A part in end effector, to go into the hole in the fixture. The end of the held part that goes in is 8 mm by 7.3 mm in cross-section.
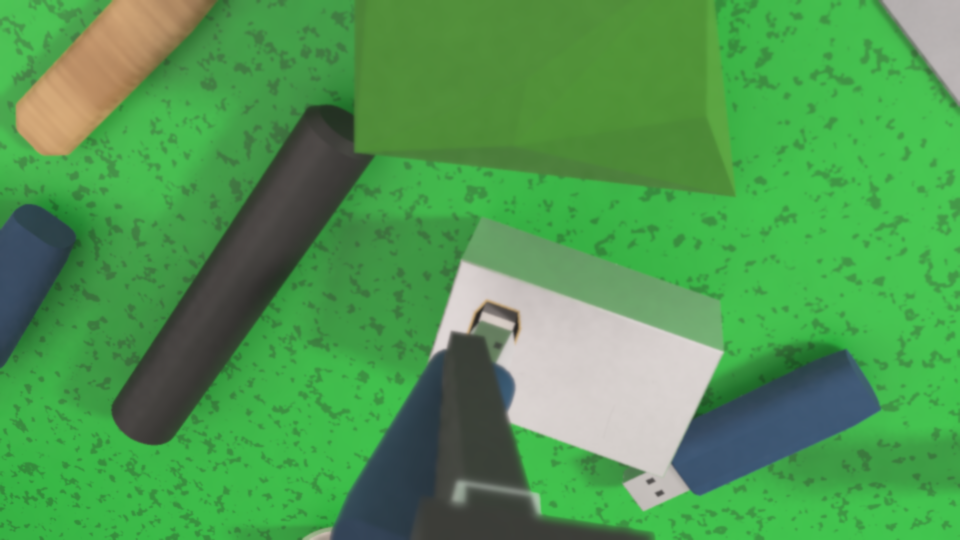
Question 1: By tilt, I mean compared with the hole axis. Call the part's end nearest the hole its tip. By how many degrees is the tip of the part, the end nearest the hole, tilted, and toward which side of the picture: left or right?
5° to the right

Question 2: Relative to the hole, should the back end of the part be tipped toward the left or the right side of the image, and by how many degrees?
Toward the right side, 5 degrees

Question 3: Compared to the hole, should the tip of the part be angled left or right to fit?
Left.

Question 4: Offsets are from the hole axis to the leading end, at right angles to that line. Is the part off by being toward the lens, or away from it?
Toward the lens, 5.3 mm.

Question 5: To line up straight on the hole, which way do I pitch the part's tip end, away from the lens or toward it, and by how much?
Away from the lens, 5°

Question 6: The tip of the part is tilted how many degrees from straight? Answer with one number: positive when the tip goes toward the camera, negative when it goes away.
+5°

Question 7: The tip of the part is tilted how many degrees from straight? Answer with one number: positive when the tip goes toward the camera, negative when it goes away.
+5°

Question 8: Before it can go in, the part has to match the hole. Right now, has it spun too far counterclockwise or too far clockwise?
counterclockwise
